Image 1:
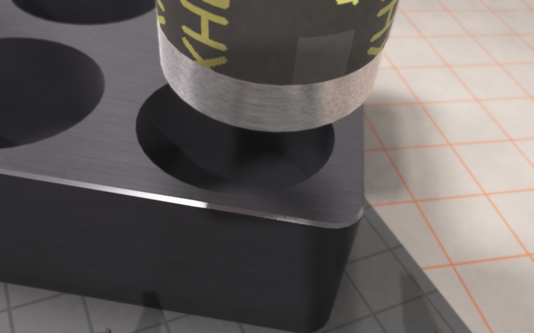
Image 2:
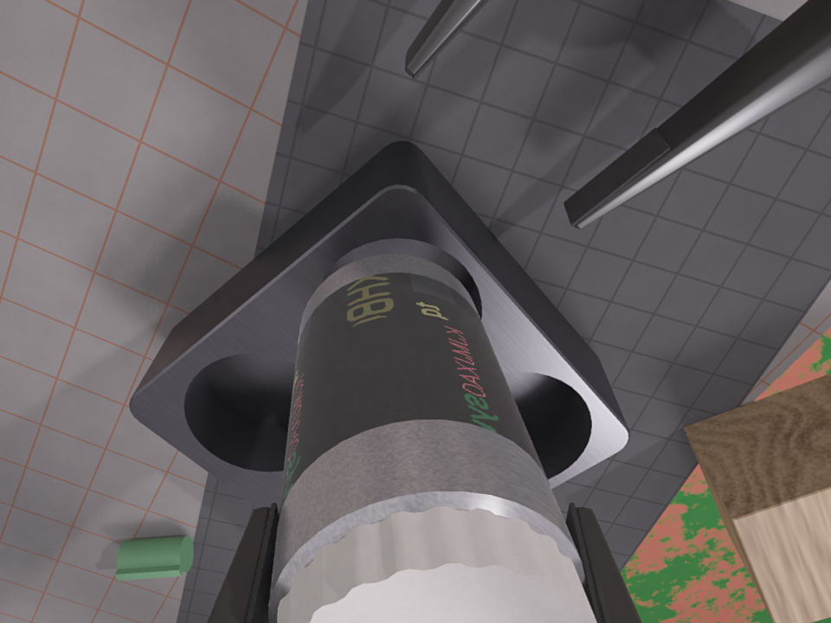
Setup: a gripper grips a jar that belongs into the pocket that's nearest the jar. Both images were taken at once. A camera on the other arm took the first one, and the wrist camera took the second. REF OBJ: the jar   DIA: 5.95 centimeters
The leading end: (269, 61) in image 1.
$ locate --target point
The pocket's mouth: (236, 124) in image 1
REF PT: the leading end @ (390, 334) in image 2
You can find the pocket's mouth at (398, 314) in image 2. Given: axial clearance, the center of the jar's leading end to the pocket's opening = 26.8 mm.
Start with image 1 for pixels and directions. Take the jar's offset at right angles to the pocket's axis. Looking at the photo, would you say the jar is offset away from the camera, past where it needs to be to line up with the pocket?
No
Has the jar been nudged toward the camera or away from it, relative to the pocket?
Toward it
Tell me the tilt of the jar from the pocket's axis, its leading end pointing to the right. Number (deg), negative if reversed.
1
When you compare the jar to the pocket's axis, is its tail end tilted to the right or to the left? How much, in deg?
left, 1°
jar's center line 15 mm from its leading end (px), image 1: (273, 14)
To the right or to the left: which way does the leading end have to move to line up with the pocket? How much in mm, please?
left, 7 mm
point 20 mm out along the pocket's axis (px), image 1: (241, 70)
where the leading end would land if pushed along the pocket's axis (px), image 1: (259, 135)
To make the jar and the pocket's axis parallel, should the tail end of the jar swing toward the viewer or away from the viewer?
away
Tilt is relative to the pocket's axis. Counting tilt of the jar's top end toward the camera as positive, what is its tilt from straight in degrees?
7°
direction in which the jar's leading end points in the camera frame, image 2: [-0.10, -0.45, 0.89]
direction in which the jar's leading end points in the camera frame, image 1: [-0.08, 0.66, 0.75]
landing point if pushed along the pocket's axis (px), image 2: (392, 295)
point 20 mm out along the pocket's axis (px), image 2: (397, 344)
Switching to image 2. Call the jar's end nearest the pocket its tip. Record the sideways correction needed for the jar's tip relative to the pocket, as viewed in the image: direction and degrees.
Right, 6°
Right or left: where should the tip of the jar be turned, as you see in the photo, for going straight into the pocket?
right
